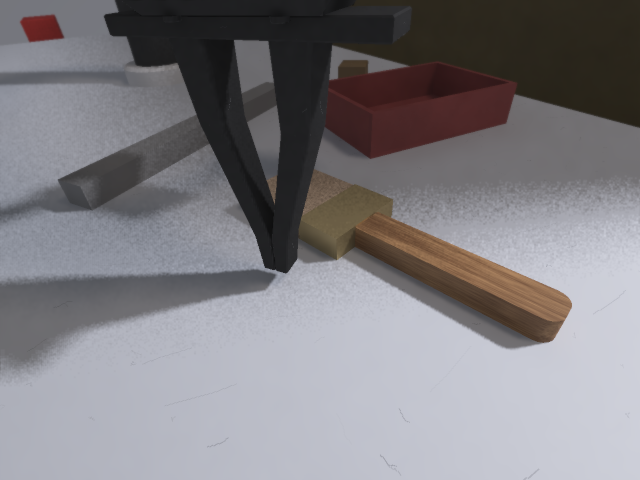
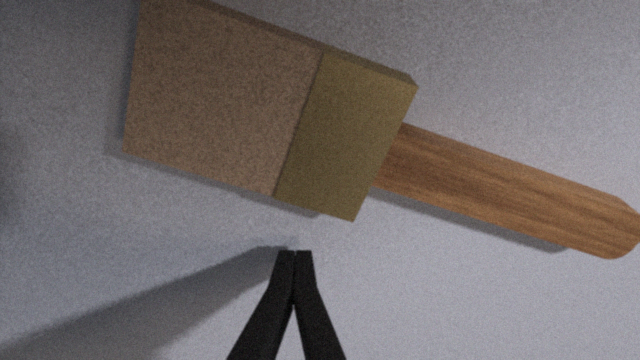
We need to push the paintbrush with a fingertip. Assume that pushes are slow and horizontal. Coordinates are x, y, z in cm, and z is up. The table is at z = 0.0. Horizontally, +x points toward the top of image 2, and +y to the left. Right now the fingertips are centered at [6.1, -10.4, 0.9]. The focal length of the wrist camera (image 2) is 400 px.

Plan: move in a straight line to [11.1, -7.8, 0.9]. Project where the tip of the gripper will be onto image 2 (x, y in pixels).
[196, 124]

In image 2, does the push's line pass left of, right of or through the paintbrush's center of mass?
Left of it

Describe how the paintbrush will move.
It slides, and turns clockwise by about 15° (seen from above).
